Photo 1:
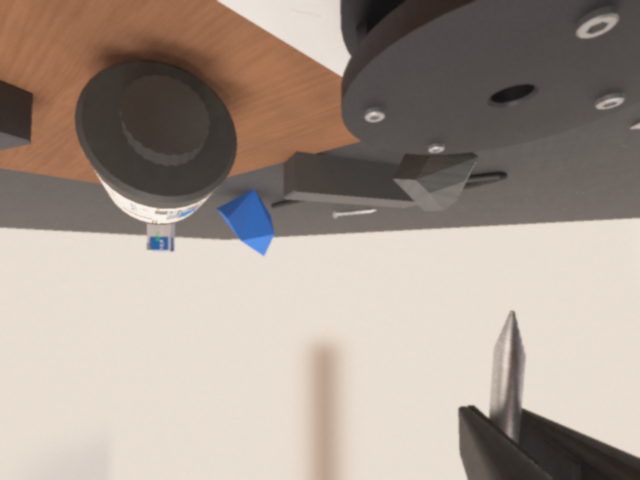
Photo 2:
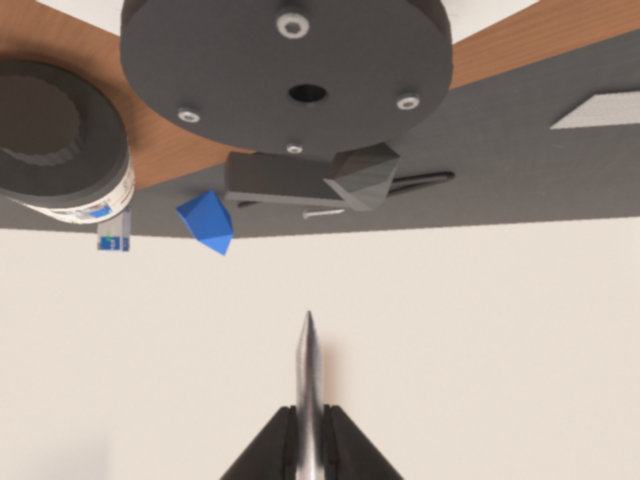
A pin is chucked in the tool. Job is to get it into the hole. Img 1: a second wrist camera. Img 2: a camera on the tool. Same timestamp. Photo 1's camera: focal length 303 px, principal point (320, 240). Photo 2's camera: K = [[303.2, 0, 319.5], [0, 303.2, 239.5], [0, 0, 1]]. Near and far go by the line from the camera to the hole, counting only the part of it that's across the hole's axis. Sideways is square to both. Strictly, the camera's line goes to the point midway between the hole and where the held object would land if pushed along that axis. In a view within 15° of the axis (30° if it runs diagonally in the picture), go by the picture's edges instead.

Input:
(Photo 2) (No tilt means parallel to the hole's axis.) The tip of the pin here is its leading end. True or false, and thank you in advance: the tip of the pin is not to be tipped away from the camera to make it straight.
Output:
False
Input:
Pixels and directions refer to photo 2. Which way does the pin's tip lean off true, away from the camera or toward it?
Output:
Toward
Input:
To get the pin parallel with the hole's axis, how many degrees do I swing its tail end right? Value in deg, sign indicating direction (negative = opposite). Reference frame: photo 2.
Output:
0
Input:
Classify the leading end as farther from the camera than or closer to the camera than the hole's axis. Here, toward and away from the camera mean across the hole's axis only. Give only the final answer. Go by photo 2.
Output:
farther
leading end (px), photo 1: (512, 311)
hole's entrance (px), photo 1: (511, 96)
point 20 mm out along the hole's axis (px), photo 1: (515, 190)
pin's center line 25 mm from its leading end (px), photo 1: (504, 420)
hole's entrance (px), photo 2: (307, 96)
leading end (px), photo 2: (308, 311)
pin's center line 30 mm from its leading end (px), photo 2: (310, 440)
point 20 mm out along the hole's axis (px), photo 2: (307, 190)
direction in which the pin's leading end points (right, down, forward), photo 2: [0.00, -0.99, -0.12]
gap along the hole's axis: 45.0 mm
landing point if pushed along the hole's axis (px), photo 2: (308, 103)
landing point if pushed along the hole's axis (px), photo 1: (504, 103)
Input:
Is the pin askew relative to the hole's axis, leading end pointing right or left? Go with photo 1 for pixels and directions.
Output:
right
